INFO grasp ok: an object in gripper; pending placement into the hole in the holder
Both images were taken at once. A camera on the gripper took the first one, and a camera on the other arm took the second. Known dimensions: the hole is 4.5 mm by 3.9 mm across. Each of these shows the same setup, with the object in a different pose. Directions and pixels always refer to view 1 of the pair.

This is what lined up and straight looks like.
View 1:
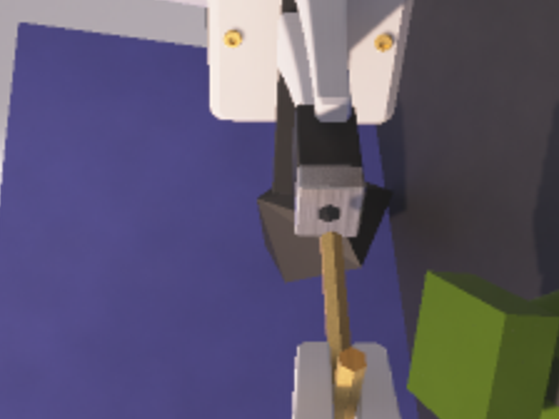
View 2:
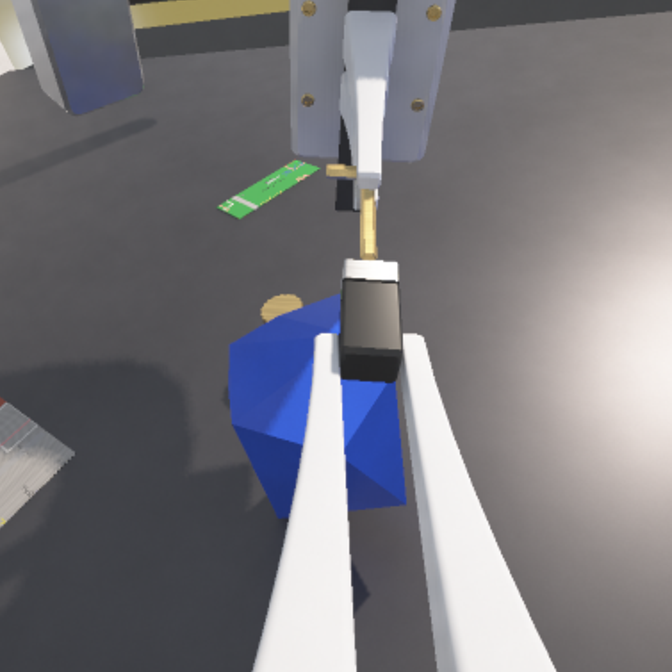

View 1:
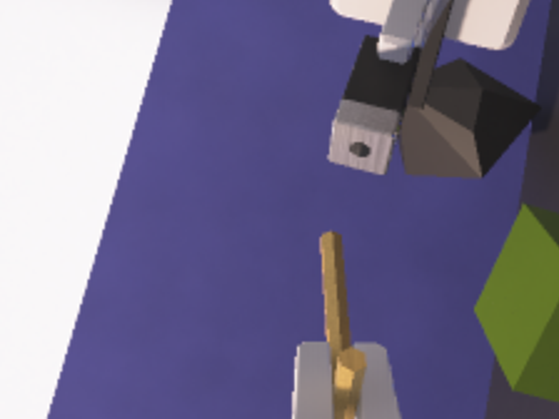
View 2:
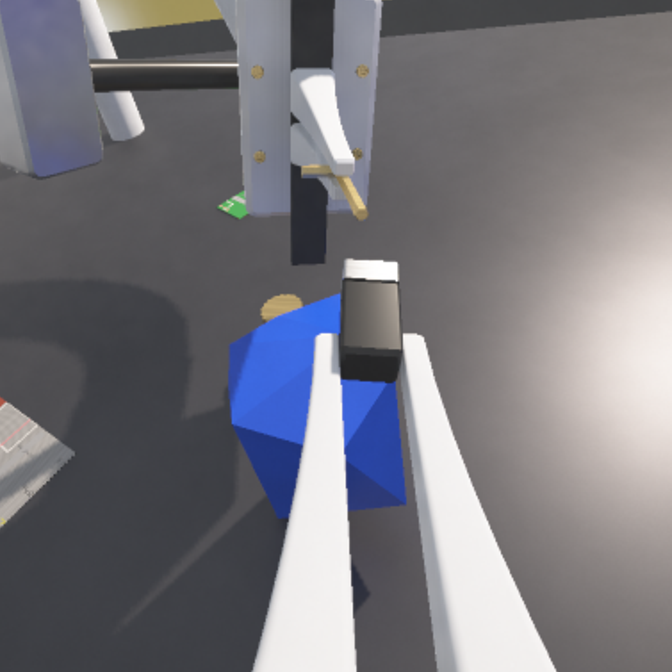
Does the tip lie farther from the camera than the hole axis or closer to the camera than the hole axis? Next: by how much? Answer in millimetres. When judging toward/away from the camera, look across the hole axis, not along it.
1.5 mm closer
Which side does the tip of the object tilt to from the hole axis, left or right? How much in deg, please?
16.0 deg left

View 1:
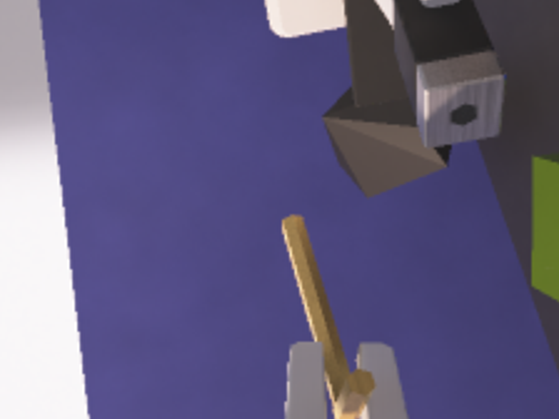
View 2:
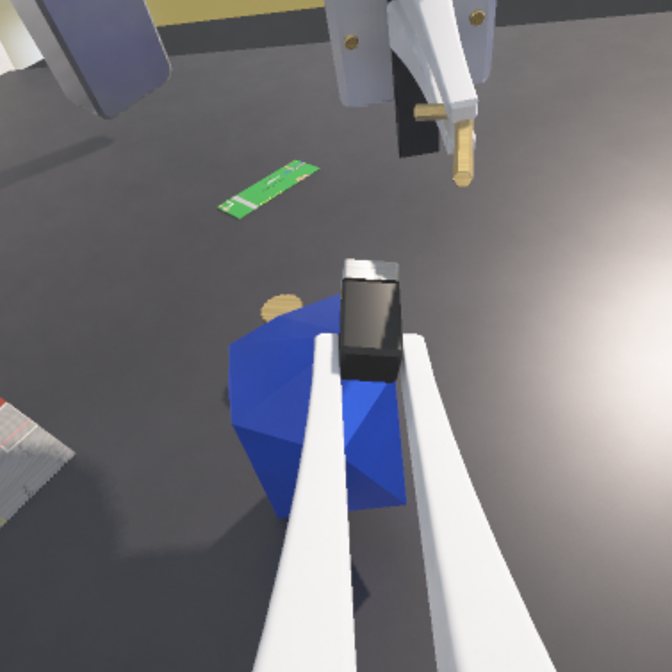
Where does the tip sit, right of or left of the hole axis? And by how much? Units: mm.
28.8 mm left
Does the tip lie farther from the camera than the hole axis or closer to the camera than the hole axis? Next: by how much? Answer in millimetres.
12.1 mm farther
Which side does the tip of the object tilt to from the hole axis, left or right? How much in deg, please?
5.8 deg left

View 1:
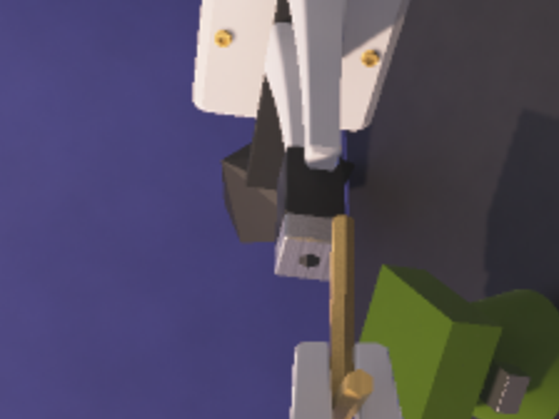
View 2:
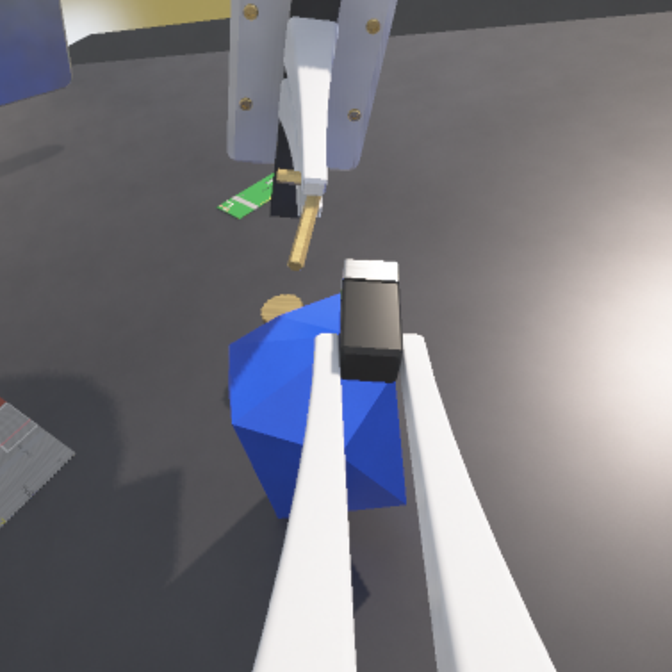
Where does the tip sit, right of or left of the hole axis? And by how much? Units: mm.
5.9 mm right
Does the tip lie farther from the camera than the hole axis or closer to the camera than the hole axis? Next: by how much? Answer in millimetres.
16.0 mm closer
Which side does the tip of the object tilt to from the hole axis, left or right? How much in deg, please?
2.4 deg right
